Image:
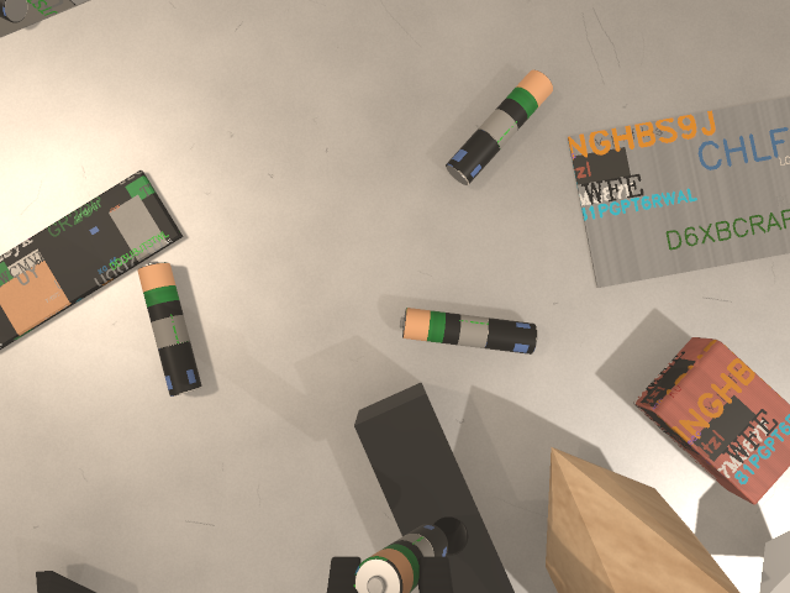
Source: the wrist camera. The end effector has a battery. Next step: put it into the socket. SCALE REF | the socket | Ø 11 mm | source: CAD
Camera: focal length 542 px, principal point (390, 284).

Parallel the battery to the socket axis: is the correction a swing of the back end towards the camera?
no
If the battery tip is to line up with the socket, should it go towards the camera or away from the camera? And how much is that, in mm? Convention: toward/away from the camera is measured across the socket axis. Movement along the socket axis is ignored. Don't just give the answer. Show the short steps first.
Tip at (429, 544), socket at (448, 536)
Gap along the axis ≈ 12.1 mm
Pushed straight in, it lands at (426, 526)
Its miss has a component of 14.1 px towards the camera
Scale that way ≈ 3.43 px/mm
Offset = 14.1 / 3.43 = 4.1 mm
Answer: away, 4.1 mm
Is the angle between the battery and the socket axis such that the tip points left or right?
right
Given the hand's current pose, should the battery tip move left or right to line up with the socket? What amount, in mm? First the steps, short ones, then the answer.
Tip at (429, 544), socket at (448, 536)
Gap along the axis ≈ 12.1 mm
Pushed straight in, it lands at (426, 526)
Its miss has a component of 19.3 px left
Scale that way ≈ 3.37 px/mm
Offset = 19.3 / 3.37 = 5.7 mm
Answer: right, 5.7 mm
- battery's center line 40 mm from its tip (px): (383, 580)
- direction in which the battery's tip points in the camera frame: [0.31, 0.25, 0.92]
